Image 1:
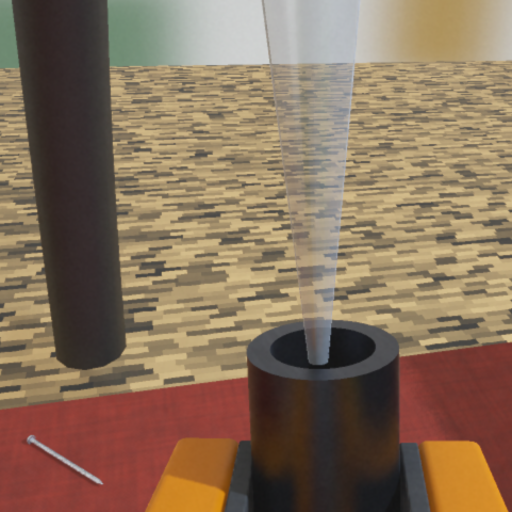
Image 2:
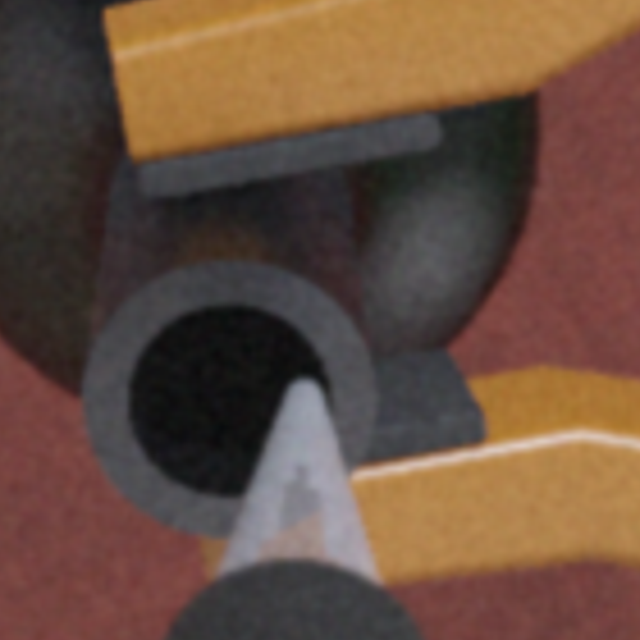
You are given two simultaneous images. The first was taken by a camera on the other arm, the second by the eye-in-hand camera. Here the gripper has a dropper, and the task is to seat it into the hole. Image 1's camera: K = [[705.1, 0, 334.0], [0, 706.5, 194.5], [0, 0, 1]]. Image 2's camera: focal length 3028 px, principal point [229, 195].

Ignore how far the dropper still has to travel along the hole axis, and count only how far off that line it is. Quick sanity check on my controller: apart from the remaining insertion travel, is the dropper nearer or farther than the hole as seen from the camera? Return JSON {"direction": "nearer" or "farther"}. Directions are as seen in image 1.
{"direction": "nearer"}

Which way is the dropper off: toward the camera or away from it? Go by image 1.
Toward the camera, 5 mm.

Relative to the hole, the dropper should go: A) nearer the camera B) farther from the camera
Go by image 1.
B

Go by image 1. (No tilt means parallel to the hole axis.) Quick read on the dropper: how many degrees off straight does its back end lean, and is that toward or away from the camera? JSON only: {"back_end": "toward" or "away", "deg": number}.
{"back_end": "away", "deg": 2.0}

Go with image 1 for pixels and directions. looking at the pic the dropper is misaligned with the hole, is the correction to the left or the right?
to the right

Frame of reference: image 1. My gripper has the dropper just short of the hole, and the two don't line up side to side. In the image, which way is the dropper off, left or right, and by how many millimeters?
Left, 1 mm
